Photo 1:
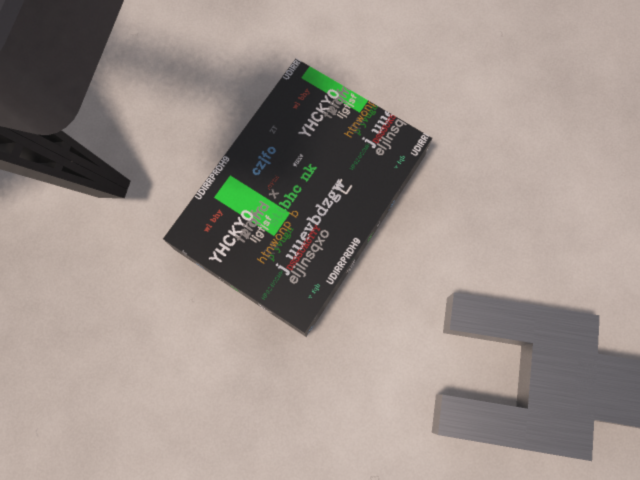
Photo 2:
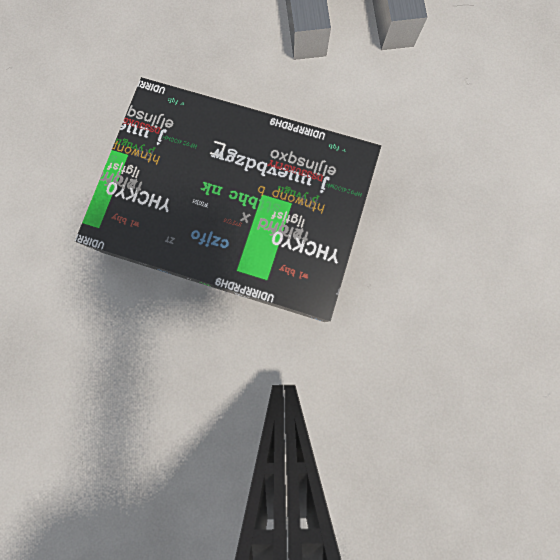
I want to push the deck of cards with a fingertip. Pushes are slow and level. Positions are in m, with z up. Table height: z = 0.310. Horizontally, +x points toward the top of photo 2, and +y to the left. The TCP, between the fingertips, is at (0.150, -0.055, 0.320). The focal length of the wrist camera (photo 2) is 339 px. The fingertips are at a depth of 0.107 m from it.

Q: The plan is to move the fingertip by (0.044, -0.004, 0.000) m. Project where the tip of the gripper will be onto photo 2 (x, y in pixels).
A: (294, 269)

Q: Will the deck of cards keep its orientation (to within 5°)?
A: No

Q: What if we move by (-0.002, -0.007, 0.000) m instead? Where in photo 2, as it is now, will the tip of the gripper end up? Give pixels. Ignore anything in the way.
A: (306, 410)

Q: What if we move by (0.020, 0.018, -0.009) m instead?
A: (231, 340)

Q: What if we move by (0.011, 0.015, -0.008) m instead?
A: (240, 366)
